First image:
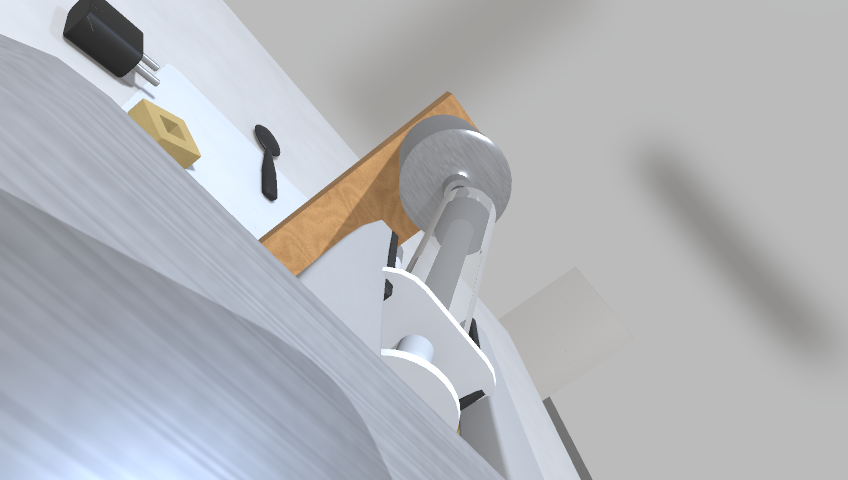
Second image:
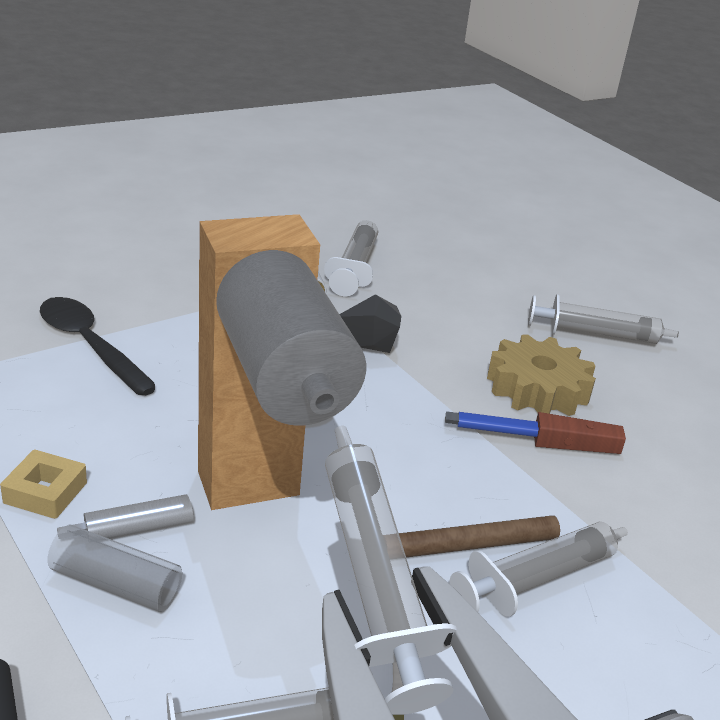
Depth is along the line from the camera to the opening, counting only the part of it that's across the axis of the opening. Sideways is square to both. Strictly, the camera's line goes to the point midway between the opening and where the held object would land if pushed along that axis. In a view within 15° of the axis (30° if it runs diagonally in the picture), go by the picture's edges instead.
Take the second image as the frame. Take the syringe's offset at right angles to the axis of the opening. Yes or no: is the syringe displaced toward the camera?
Yes
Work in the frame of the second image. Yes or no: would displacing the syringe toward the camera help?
No
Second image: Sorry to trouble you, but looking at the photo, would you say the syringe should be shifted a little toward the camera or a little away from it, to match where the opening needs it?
away
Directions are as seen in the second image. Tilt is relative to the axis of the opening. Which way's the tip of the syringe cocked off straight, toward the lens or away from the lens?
Toward
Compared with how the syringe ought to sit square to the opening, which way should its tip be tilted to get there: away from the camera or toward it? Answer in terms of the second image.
Away from the camera
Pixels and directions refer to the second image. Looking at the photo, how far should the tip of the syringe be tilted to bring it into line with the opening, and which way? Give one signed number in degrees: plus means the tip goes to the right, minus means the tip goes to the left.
-10°
